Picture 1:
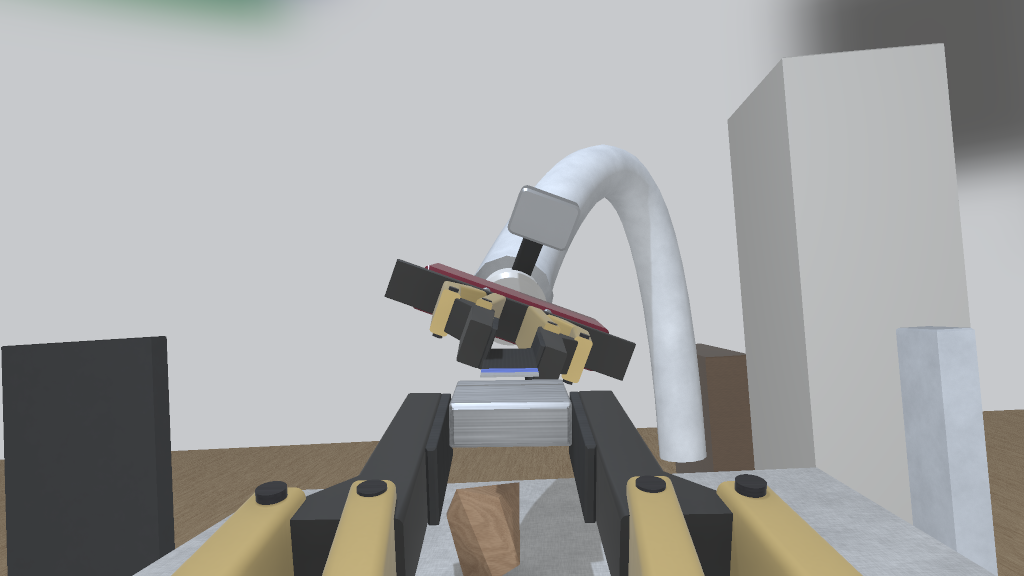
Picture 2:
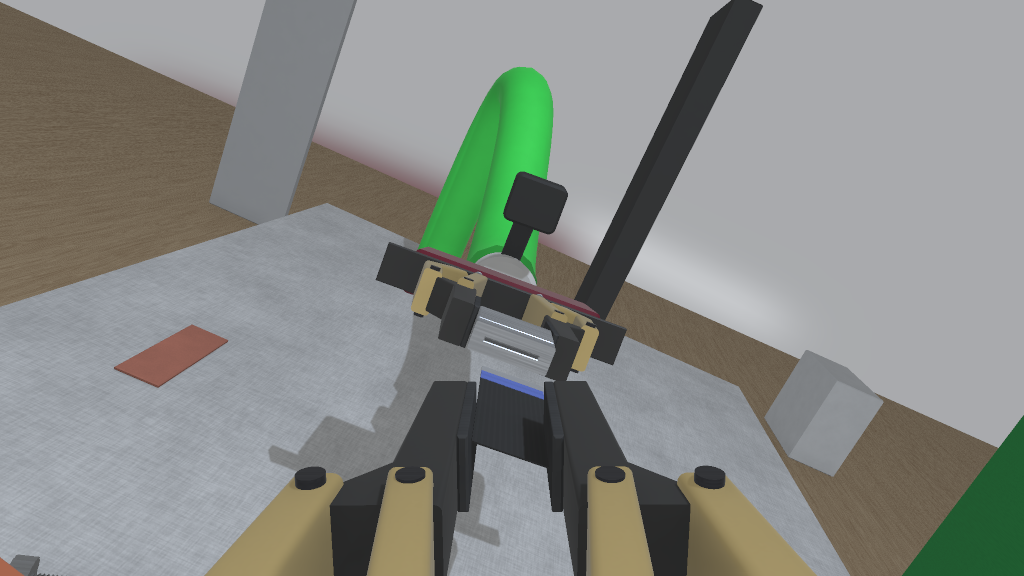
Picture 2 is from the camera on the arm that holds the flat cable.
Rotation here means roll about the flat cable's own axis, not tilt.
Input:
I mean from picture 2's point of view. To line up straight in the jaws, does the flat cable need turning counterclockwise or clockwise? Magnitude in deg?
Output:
20° counterclockwise
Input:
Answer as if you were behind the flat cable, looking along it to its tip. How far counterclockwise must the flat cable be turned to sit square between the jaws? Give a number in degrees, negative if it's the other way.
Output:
20
